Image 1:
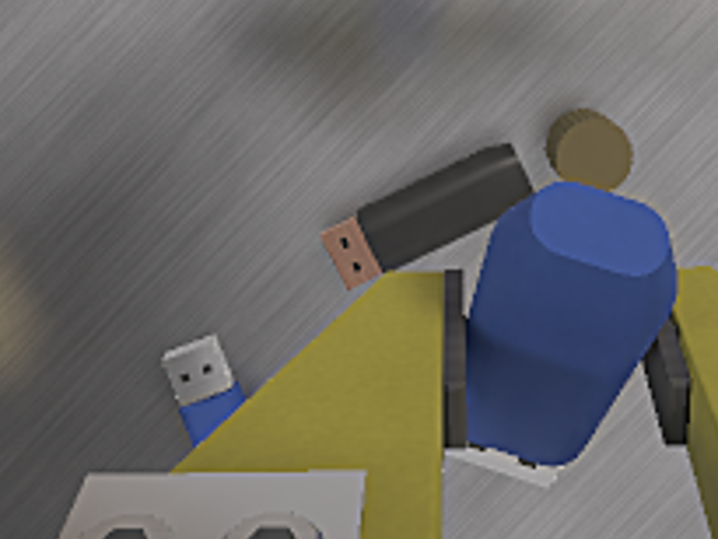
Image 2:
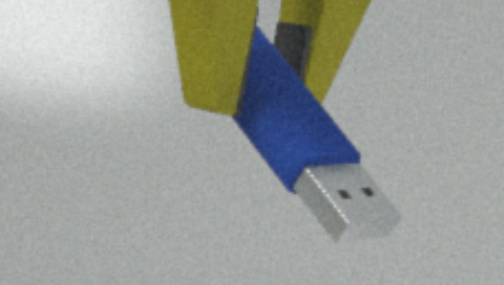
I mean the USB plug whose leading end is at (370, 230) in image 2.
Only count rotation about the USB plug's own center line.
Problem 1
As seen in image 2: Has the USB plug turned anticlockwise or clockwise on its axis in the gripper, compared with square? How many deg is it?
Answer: Anticlockwise, 17 deg
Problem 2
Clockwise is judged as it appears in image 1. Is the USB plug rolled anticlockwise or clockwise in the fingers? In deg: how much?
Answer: Clockwise, 17 deg
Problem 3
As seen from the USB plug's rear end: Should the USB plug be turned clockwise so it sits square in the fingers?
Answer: No
